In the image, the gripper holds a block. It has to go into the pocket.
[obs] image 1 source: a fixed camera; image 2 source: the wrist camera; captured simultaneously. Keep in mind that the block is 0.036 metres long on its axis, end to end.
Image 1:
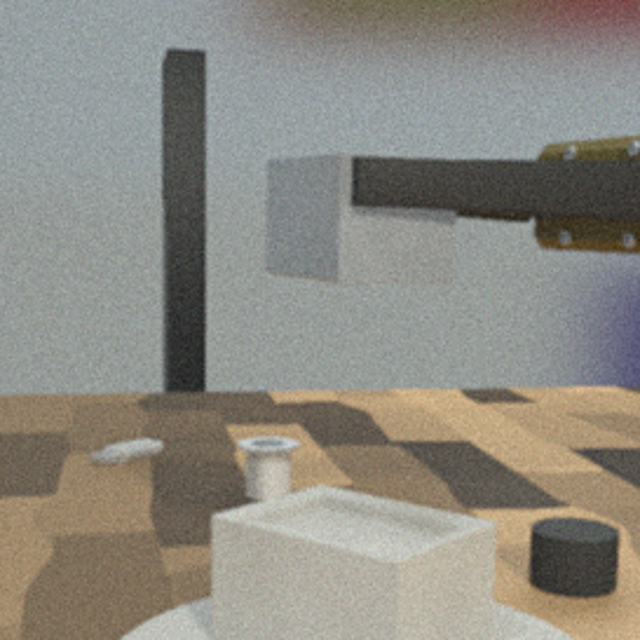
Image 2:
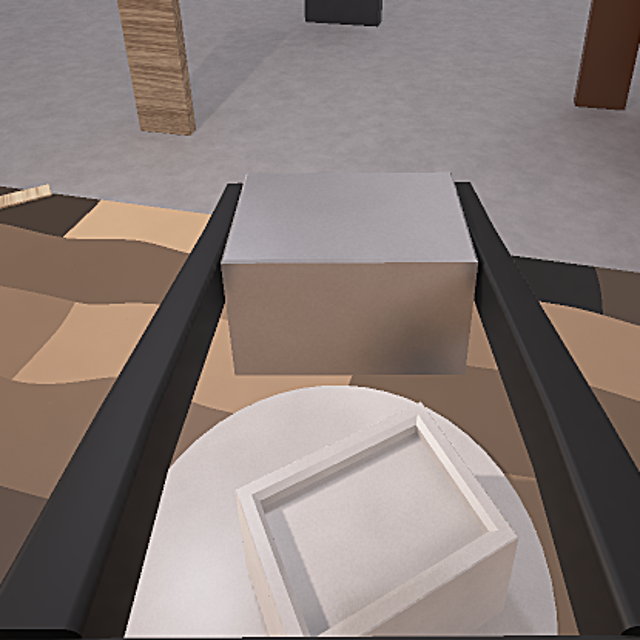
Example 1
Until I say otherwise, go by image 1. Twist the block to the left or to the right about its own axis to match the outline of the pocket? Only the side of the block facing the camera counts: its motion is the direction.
right

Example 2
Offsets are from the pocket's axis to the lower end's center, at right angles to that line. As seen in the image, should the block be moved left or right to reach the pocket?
Right

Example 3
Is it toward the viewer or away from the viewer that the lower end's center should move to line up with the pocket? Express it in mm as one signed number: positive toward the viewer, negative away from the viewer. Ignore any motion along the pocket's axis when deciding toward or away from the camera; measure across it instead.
-8

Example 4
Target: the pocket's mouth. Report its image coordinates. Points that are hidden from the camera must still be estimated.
(354, 518)

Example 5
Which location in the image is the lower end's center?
(355, 277)

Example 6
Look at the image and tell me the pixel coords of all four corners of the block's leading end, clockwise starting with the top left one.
(268, 272), (368, 273), (451, 282), (339, 283)

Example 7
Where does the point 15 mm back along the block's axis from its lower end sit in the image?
(356, 227)

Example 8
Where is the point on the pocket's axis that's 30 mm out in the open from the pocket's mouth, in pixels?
(356, 426)

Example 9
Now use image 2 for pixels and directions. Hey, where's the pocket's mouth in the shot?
(371, 512)

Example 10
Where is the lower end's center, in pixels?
(349, 320)

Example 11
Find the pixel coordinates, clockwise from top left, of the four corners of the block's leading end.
(257, 276), (441, 275), (462, 374), (238, 375)

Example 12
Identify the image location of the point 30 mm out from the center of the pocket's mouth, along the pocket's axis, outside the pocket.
(372, 451)

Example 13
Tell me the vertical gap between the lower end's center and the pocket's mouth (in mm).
78

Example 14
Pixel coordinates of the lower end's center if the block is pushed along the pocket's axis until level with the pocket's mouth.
(350, 497)

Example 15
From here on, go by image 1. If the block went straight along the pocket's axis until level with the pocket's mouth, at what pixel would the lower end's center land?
(349, 525)
